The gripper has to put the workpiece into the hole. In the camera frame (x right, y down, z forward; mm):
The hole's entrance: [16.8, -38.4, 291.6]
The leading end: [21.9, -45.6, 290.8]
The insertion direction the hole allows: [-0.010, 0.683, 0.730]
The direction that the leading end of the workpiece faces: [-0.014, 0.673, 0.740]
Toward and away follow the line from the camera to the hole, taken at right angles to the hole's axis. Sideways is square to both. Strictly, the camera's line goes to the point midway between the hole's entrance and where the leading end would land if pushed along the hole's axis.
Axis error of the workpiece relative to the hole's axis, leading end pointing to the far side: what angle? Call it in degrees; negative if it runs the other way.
1
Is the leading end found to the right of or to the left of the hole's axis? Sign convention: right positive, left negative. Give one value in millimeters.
5
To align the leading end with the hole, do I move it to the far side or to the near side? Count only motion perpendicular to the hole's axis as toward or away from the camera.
near side
